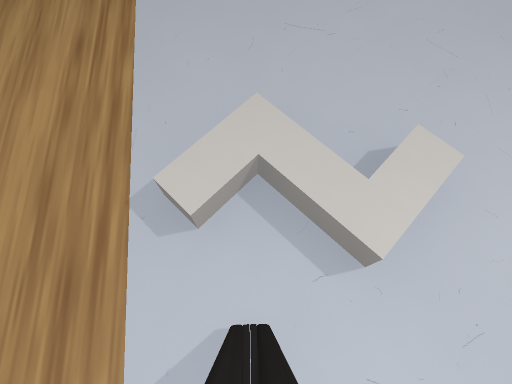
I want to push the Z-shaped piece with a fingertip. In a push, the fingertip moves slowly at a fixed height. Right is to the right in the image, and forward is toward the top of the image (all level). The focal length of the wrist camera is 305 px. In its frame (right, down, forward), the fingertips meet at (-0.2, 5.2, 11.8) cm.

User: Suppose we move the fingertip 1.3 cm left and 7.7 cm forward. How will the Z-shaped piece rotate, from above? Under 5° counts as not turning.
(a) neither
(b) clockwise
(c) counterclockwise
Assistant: b

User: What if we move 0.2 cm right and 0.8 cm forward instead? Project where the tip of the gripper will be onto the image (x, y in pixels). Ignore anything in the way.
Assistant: (256, 304)

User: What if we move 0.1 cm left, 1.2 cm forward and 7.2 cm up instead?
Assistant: (246, 267)

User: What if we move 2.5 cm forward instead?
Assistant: (250, 263)
